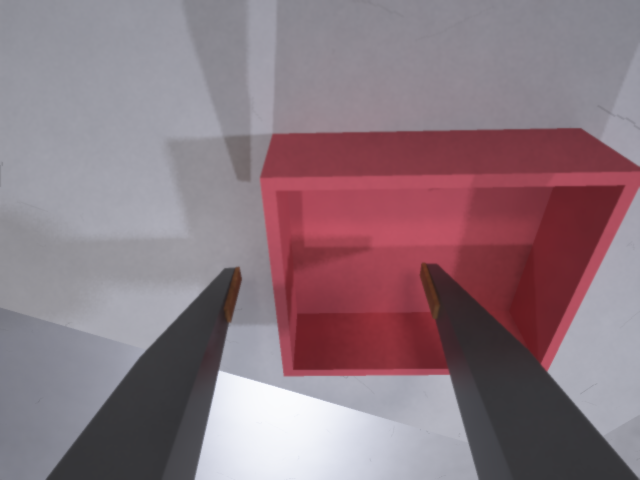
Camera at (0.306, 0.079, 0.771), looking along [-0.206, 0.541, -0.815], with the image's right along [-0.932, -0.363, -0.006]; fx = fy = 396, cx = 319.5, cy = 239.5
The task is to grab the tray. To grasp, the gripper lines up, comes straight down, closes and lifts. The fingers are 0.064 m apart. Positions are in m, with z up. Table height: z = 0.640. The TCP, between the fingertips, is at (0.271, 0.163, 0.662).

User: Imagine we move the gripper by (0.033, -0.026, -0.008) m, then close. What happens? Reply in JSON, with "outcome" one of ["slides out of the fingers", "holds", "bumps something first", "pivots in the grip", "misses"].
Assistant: {"outcome": "bumps something first"}

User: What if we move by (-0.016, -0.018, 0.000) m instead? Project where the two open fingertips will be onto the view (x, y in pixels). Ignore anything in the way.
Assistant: (298, 248) and (487, 243)

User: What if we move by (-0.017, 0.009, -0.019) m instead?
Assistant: (282, 269) and (435, 265)
